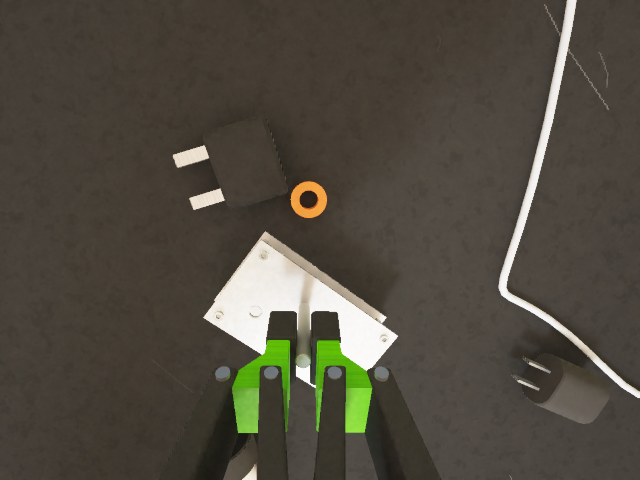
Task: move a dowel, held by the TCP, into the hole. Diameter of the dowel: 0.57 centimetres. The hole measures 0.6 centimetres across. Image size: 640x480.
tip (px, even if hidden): (304, 307)
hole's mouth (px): (255, 312)
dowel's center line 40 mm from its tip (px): (303, 349)
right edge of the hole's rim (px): (261, 312)
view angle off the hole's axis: 25°
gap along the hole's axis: 1 mm
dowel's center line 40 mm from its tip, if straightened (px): (307, 349)
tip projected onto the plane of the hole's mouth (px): (304, 306)
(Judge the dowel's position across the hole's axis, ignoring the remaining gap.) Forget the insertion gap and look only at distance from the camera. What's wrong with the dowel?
Too close to the camera.
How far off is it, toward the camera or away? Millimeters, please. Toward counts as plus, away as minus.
+5 mm
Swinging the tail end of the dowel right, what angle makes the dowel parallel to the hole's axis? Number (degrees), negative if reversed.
2
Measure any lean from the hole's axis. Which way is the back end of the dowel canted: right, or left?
It's canted left.
